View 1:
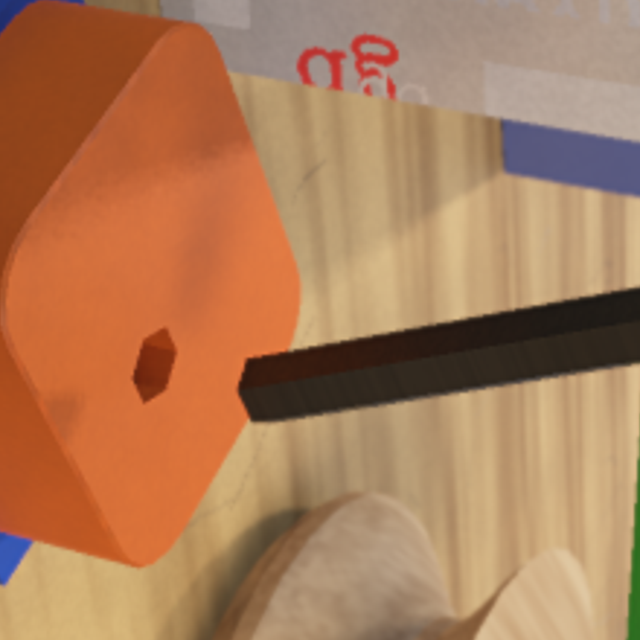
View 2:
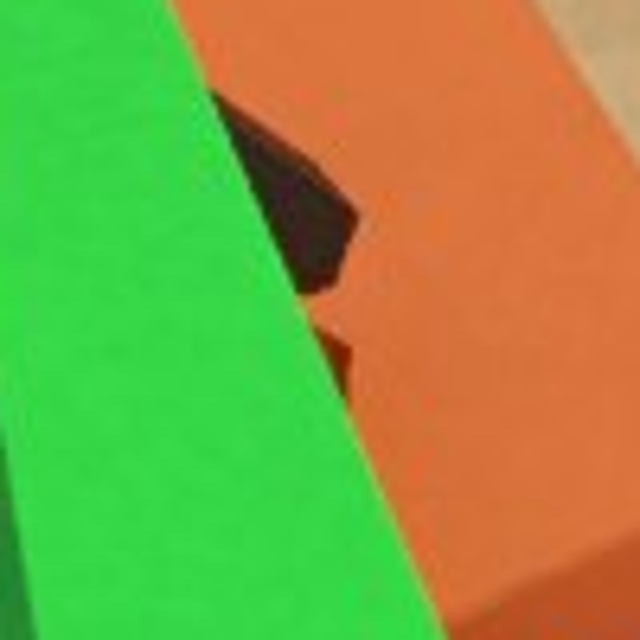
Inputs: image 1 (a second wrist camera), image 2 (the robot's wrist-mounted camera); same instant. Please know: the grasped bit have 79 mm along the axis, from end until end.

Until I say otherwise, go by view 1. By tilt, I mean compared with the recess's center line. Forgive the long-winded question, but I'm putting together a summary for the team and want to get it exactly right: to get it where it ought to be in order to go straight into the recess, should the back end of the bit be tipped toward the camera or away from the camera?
Away
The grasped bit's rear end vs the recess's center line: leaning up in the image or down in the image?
up
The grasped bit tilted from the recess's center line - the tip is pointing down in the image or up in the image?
down
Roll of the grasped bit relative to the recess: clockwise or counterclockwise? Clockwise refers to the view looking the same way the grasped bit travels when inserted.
clockwise
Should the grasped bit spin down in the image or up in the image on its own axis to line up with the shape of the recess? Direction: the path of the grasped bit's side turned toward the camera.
down
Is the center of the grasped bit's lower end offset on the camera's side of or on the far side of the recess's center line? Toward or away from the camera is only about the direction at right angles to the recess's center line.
far side
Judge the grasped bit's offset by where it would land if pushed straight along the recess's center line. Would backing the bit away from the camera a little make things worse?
Yes
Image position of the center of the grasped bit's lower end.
(258, 391)
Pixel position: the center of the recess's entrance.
(155, 365)
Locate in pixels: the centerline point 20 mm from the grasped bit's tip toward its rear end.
(449, 358)
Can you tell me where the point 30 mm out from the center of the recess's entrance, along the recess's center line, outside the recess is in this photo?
(478, 438)
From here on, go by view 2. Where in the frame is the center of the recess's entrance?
(276, 381)
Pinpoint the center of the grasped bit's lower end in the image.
(294, 238)
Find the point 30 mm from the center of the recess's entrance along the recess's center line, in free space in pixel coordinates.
(192, 36)
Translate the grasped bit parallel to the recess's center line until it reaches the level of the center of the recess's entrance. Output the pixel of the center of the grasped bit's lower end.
(315, 329)
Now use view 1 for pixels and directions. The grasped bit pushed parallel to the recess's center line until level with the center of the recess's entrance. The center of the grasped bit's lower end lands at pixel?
(170, 371)
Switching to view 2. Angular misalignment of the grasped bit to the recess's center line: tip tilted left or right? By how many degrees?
23.1° right
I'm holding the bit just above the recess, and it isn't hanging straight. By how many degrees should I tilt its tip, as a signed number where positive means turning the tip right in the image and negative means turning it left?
-23.1°
